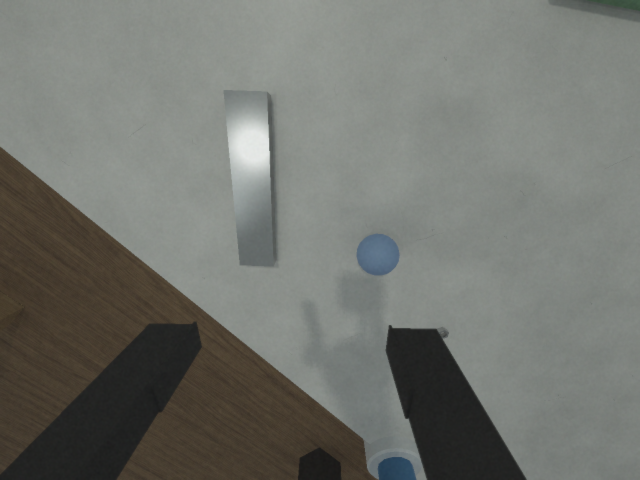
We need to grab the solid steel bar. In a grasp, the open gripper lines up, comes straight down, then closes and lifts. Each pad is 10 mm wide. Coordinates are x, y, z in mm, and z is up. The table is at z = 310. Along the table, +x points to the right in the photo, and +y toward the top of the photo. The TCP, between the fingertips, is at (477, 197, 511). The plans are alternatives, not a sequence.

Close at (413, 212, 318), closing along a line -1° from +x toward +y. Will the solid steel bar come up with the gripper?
Yes

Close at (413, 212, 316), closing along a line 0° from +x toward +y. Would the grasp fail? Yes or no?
No
